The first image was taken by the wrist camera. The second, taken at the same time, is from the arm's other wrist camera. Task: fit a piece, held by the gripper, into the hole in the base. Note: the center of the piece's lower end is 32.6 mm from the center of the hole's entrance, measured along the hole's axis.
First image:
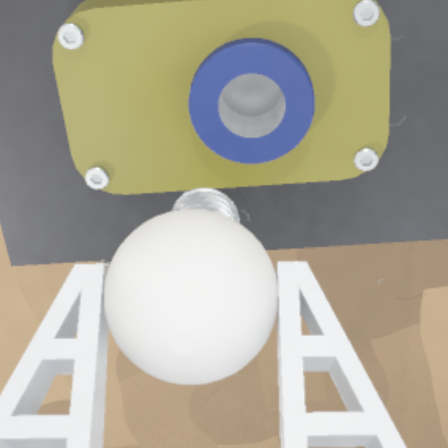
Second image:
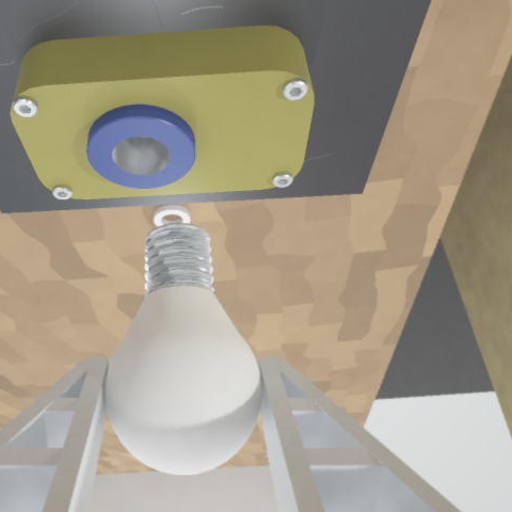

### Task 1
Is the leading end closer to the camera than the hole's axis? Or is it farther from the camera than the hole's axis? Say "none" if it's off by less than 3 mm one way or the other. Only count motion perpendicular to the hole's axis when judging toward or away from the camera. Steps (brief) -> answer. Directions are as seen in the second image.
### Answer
The second image: leading end at [177, 237], hole at [141, 156]
The first image: leading end at [205, 218], hole at [251, 106]
Let g be the gap along the axis, d the offset away from the second image's camera, and s the offset to the right in the second image
s ≈ 8.7 mm
In the second image it looks 16.6 mm out along the axis: 0.76 g + 0.65 d - 0.03 s = 16.6
In the first image it looks 21.8 mm out along the axis: 0.34 g - 0.94 d - 0.05 s = 21.8
Solving: g = 32.4 mm, d = -11.9 mm
Answer: Closer
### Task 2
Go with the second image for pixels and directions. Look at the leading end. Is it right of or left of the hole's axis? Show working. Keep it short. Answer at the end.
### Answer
Leading end at [177, 237], hole at [141, 156]
Gap along the axis ≈ 32.6 mm
Pushed straight in, it lands at [176, 125]
Its miss has a component of 34.1 px right
Scale that way ≈ 3.9 px/mm
Offset = 34.1 / 3.9 = 8.7 mm
Answer: Right
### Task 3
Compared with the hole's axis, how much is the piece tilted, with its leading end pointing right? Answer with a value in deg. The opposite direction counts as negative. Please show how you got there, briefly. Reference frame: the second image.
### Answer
Leading end at [177, 237]
30 mm back along its center line: [183, 382]
If it were straight, that would be at [179, 379]
The difference has a component of 4.4 px right
At about 5.53 px/mm, that's 4.4 / 5.53 = 0.8 mm
Its rear end leans asin(0.8 / 30) = 2° that way, so its leading end points left
Answer: -2
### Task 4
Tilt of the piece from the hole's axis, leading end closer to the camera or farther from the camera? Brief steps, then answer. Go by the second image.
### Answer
If it were straight, the piece would be seen about 58° from end-on
It's seen about 62° from end-on
Its rear end leans 62 - 58 = 4° farther from the camera, so its leading end points closer to the camera
Answer: Closer
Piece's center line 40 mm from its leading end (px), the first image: [186, 325]
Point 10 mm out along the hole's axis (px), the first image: [251, 122]
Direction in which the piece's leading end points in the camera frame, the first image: [0.04, -0.42, 0.91]
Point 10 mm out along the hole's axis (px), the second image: [140, 186]
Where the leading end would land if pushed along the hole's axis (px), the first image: [212, 153]
